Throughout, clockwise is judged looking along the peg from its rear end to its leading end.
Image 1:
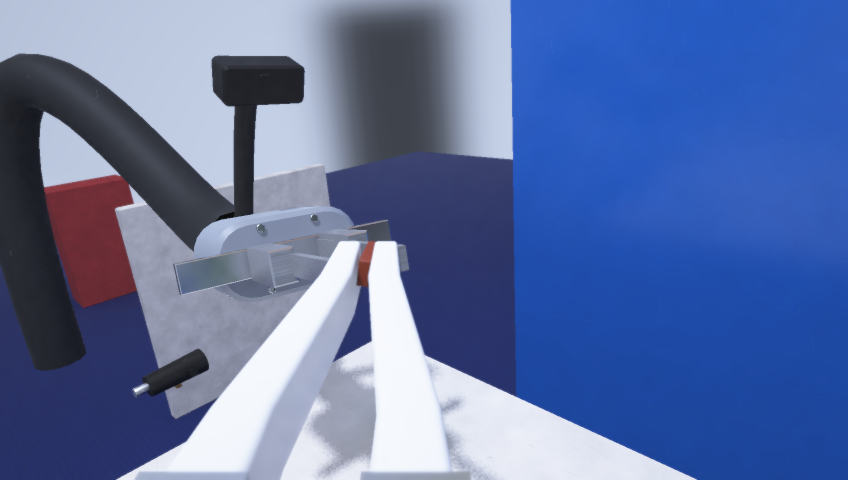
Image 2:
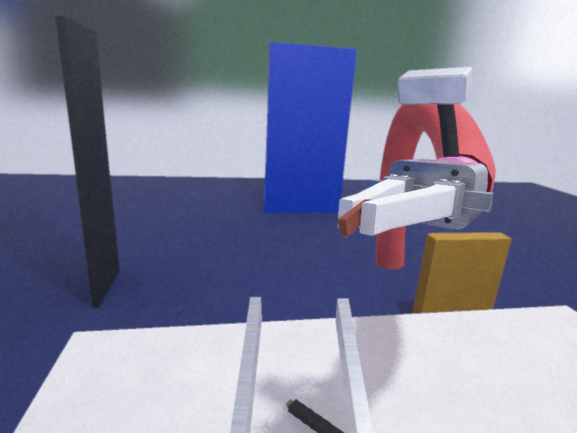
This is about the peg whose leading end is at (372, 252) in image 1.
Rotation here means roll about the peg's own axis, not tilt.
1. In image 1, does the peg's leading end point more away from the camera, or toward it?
Away

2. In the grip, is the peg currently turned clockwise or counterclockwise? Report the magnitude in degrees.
7° clockwise

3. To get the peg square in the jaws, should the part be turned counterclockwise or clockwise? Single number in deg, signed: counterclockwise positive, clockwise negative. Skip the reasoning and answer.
7
